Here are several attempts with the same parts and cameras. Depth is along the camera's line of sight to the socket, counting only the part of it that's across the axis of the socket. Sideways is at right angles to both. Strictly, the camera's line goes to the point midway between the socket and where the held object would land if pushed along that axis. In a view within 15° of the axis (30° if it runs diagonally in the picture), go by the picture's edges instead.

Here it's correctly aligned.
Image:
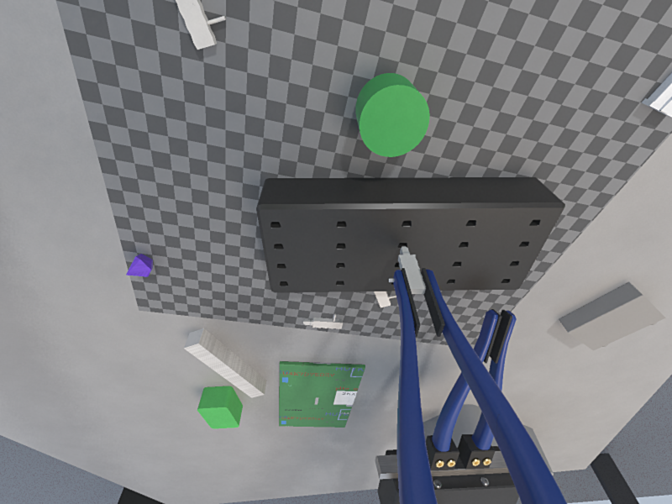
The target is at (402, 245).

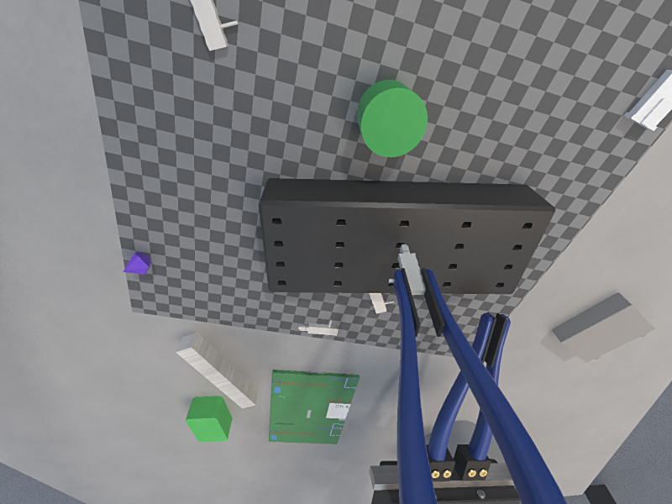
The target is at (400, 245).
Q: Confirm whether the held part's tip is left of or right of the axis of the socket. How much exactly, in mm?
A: Right, 1.7 mm
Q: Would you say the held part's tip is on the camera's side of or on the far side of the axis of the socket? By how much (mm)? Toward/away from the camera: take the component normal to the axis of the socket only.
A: Camera's side, 3.4 mm
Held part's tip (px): (403, 245)

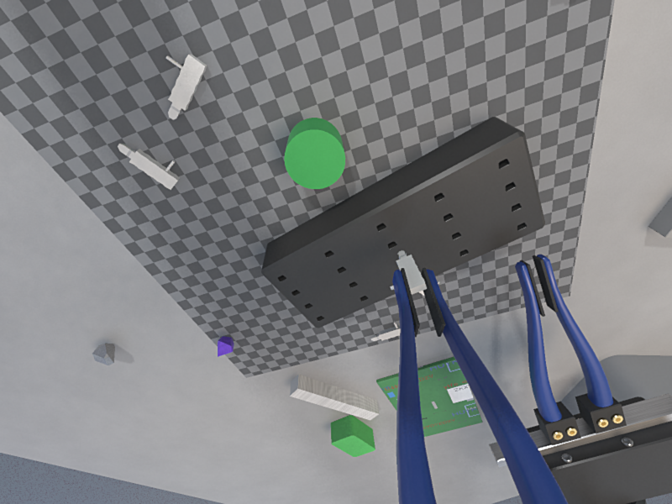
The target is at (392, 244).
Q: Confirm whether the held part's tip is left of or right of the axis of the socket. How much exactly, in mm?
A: Right, 3.1 mm
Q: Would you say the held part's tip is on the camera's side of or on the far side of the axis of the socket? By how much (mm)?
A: Camera's side, 0.8 mm
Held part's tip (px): (400, 252)

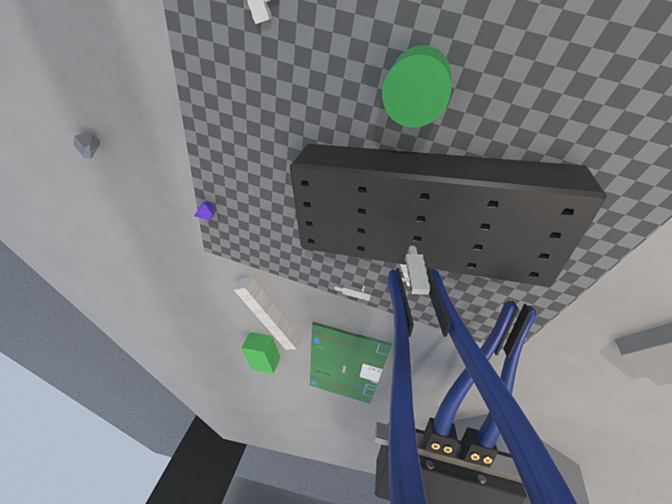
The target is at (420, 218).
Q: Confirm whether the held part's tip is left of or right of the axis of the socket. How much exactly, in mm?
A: Left, 2.7 mm
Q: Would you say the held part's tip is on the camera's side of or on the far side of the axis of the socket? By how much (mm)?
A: Far side, 7.3 mm
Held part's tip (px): (411, 246)
